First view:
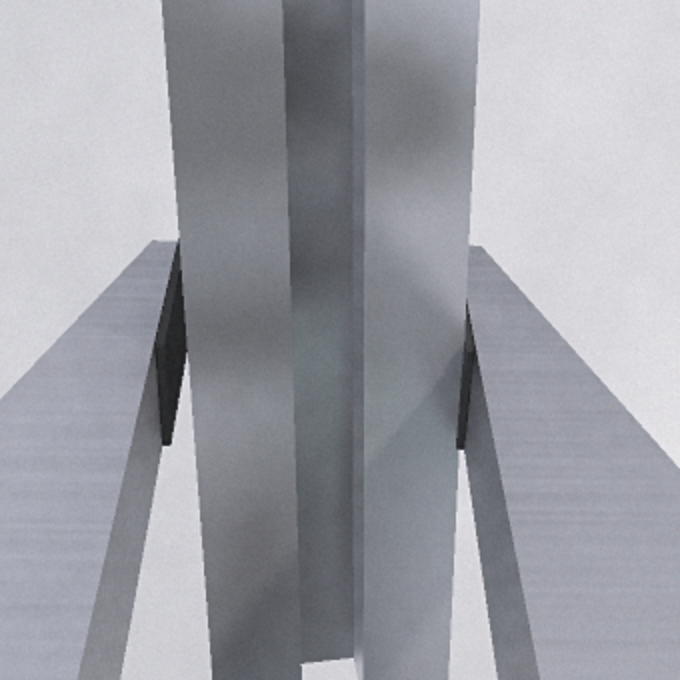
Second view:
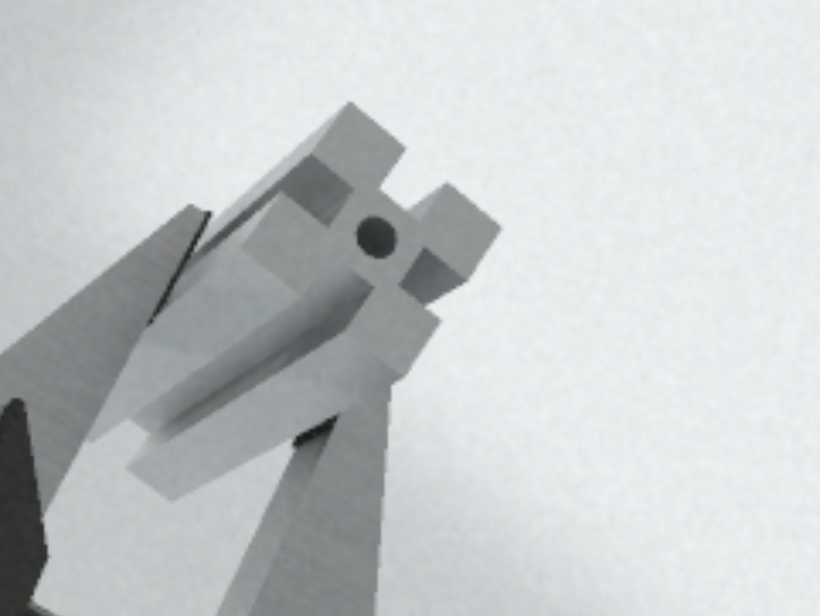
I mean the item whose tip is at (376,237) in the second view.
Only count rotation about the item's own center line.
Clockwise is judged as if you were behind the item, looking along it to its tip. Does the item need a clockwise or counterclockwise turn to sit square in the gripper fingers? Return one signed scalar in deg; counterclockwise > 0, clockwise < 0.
-7
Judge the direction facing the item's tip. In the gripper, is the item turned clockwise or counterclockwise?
clockwise
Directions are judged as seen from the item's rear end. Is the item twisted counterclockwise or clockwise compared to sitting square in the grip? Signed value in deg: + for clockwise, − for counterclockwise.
-7
